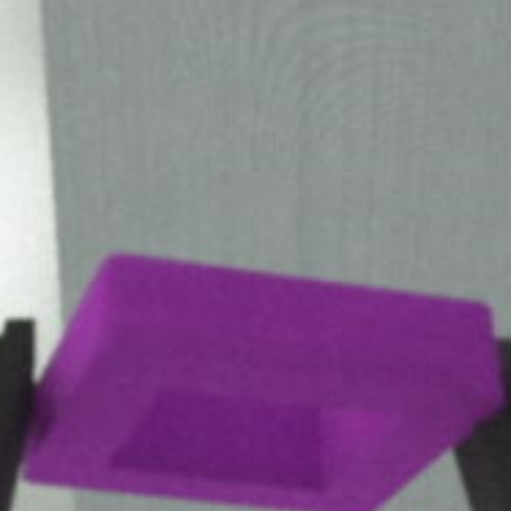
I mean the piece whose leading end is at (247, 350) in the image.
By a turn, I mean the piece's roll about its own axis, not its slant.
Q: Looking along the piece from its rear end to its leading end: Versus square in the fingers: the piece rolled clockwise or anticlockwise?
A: Clockwise
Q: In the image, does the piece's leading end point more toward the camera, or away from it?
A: Away
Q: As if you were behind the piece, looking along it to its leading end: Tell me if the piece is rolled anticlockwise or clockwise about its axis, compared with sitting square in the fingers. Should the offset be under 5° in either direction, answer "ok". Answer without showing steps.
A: Clockwise
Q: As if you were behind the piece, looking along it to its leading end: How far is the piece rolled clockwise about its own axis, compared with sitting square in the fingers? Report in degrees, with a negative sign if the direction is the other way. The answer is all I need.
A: 15
